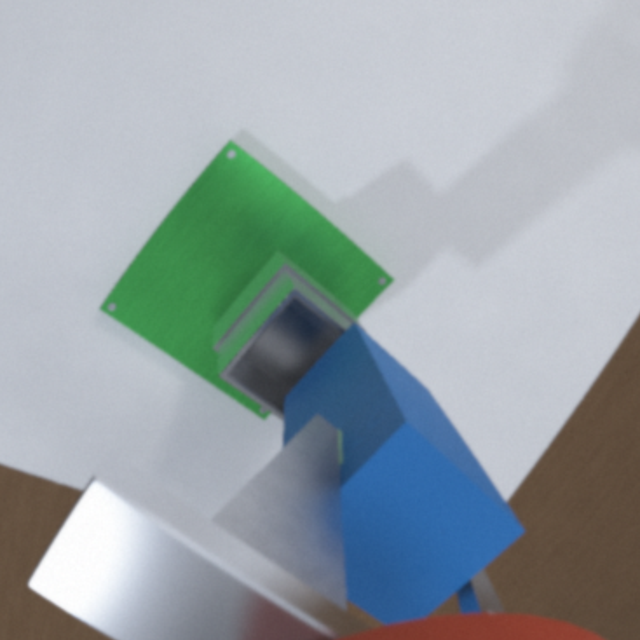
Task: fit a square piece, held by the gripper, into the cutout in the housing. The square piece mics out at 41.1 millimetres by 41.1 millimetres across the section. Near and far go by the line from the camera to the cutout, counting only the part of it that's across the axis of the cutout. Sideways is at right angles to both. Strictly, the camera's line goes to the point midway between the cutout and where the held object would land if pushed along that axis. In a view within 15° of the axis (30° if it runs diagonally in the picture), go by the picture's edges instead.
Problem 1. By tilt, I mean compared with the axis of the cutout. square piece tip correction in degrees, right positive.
-4

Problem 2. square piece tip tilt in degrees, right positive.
4

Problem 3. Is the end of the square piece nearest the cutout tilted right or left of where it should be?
right

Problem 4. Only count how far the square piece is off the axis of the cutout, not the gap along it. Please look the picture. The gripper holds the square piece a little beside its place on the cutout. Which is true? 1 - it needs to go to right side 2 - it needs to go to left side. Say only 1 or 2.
2

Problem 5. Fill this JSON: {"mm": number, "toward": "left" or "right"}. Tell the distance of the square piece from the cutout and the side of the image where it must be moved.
{"mm": 17, "toward": "left"}

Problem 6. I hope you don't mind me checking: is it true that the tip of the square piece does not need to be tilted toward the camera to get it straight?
No

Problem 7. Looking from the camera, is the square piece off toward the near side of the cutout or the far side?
Far side
